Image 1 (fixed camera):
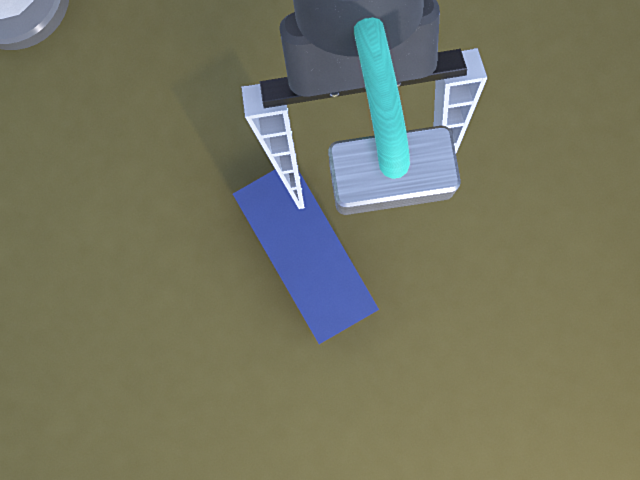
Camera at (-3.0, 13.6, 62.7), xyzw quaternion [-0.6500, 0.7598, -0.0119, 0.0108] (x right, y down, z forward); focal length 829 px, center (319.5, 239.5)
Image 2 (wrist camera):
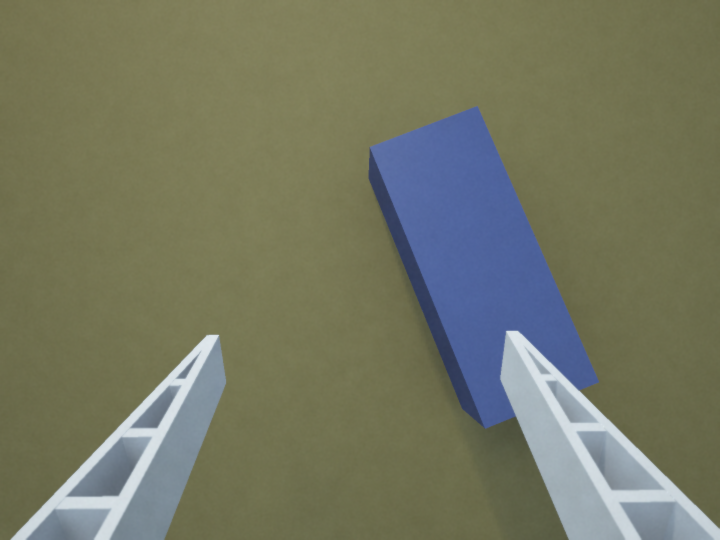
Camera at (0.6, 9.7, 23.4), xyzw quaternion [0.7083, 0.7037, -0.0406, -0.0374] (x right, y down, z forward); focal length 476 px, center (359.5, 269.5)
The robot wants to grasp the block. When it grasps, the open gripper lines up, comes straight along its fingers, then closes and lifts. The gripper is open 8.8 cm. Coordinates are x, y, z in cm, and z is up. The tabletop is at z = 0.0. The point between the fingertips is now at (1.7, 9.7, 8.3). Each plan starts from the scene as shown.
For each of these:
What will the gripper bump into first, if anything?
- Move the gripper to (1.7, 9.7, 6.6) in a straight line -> Nothing
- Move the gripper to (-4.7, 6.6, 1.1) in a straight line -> The block
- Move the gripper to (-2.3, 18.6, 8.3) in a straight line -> Nothing
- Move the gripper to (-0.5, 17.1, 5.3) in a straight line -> Nothing
